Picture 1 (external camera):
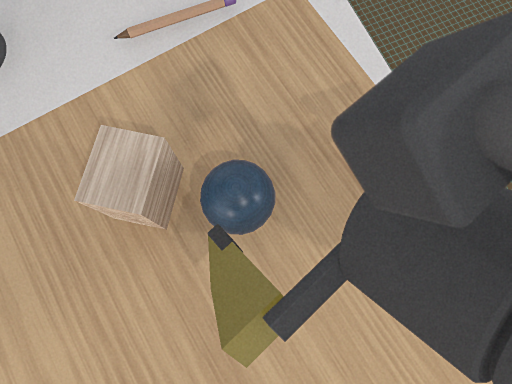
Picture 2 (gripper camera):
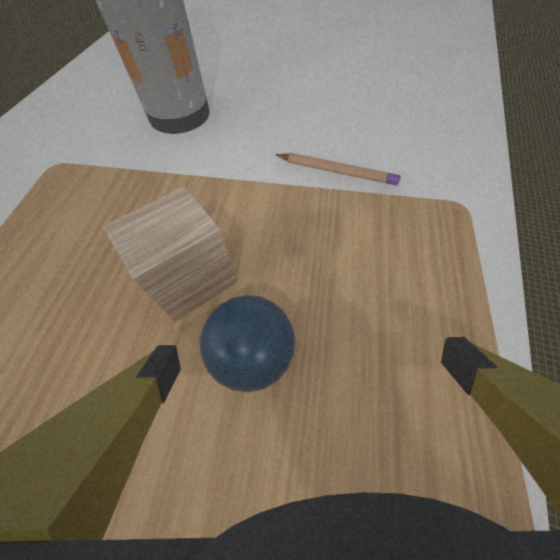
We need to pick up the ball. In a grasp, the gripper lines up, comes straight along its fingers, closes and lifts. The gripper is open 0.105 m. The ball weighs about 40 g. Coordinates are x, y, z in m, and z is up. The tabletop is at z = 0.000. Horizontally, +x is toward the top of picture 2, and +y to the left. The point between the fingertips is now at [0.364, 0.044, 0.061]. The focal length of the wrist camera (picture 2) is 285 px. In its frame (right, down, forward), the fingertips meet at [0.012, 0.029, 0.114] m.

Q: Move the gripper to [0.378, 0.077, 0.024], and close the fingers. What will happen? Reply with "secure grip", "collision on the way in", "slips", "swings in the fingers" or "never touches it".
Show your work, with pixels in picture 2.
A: Open fingertips: [145, 348] and [339, 342]
Their height above the table: 0.024 m
Way in: clear.
The fingers overlap it by 0.025 m from their tips.
Width at the pads: 0.050 m
Once gripped, the pads press on it about 10° from head-on.
Weight: about 40 g
Center of mass: [248, 342]
The pads can hold that.
Answer: secure grip

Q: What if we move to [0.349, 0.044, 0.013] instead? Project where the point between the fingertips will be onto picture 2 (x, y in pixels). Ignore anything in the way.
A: [305, 407]

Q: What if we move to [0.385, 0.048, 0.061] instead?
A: [297, 307]
